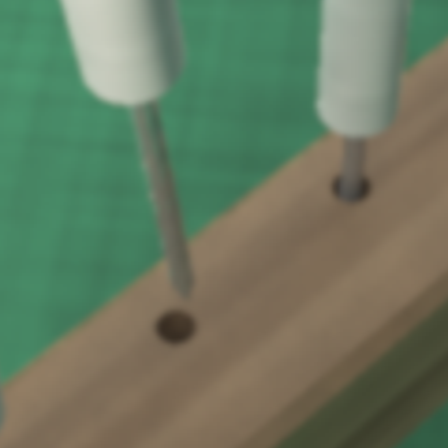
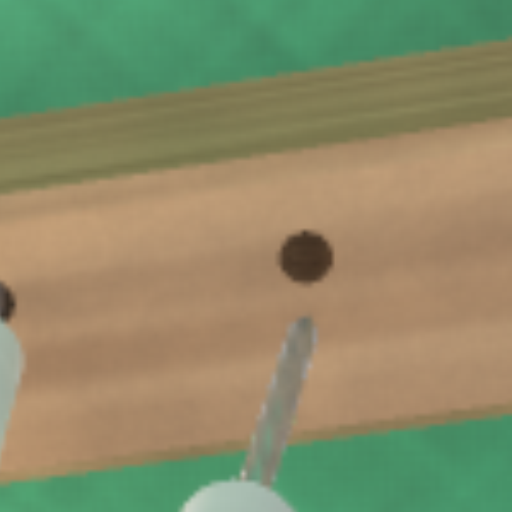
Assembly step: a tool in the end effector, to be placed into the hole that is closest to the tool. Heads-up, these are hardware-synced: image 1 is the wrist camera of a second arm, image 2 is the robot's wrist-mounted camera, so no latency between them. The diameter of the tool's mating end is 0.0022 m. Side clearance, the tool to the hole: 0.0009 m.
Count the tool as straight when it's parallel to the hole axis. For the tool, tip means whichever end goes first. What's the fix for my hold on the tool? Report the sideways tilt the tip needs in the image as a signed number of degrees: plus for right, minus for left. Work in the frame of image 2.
-7°
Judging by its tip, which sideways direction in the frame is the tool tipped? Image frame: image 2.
Right
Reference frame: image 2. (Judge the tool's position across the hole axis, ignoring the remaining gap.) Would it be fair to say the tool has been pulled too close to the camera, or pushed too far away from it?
pushed
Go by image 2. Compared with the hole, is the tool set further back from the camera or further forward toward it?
Further back
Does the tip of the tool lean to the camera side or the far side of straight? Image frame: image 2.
It leans to the camera side, by 2°.
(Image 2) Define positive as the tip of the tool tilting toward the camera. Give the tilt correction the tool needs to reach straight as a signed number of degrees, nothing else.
-2
